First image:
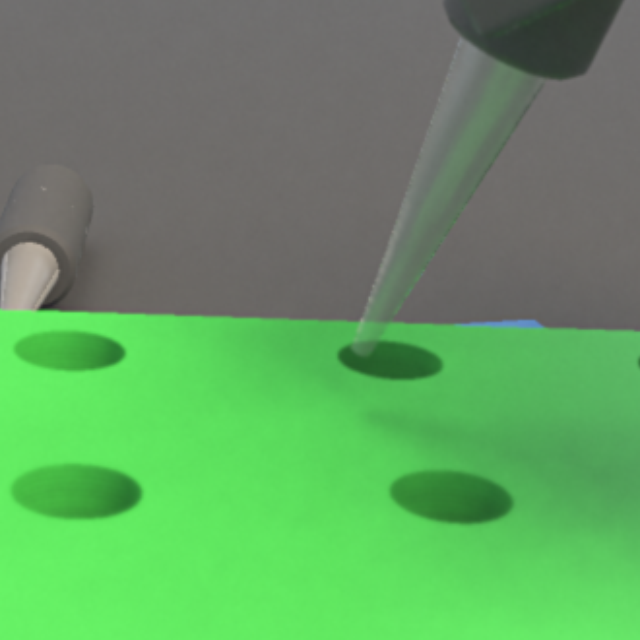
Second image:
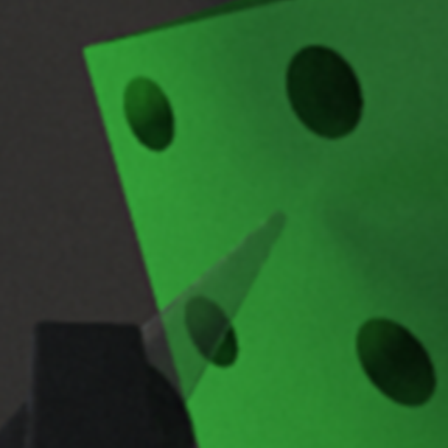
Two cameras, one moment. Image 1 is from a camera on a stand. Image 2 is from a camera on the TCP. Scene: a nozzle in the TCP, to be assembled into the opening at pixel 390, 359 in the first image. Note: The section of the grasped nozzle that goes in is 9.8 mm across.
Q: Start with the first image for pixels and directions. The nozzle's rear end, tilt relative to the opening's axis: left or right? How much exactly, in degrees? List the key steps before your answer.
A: Tip at (360, 350)
30 mm back along its center line: (478, 110)
If it were straight, that would be at (387, 74)
The difference has a component of 93.5 px right
At about 9.96 px/mm, that's 93.5 / 9.96 = 9.4 mm
Its rear end leans asin(9.4 / 30) = 18° that way, so its tip points left
=> right, 18°
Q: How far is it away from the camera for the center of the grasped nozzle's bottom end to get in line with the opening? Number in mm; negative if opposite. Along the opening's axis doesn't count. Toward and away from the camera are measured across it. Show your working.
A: The first image: tip at (360, 350), opening at (390, 359)
The second image: tip at (280, 217), opening at (322, 92)
Let g be the gap along the axis, d the offset away from the first image's camera, and s the offset to the right in the first image
s ≈ -3.4 mm
In the first image it looks 0.6 mm out along the axis: 0.93 g + 0.36 d = 0.6
In the second image it looks 12.6 mm across the axis (down is positive): -0.92 d + 0.39 s = 12.6
Solving: g = 6.5 mm, d = -15.1 mm
=> 15.1
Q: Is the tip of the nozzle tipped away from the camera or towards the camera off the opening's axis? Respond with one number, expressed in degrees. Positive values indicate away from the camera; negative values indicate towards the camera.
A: 8
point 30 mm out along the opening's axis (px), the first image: (417, 105)
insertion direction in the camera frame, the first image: [-0.11, 0.93, 0.34]
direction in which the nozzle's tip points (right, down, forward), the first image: [-0.41, 0.80, 0.43]
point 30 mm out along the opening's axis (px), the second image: (138, 169)
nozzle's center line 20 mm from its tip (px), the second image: (209, 305)
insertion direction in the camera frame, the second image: [0.80, -0.30, 0.51]
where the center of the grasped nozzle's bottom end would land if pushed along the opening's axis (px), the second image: (314, 200)
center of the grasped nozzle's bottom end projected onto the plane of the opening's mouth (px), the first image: (355, 407)
